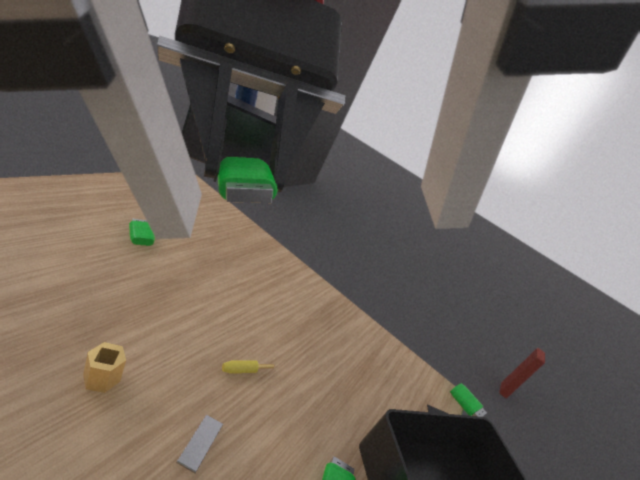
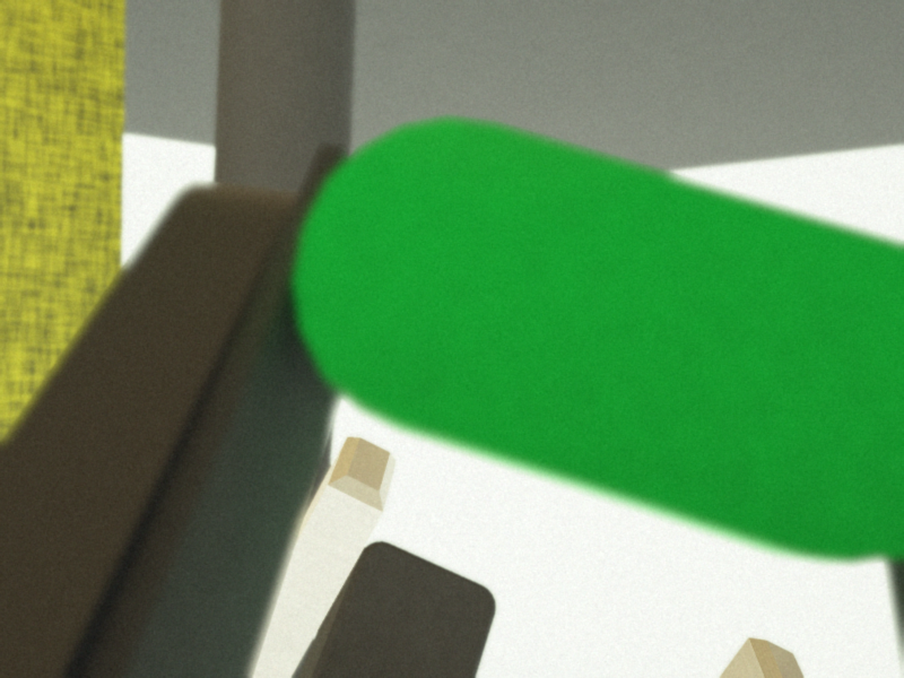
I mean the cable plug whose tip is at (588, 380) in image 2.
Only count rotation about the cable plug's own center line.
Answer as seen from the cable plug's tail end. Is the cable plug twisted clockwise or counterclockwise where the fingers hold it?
clockwise
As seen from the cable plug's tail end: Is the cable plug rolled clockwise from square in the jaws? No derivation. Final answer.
yes
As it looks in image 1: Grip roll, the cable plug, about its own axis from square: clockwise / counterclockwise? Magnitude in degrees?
counterclockwise, 9.9 degrees
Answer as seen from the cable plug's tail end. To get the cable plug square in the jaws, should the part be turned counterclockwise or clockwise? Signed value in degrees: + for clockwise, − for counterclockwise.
-9.9
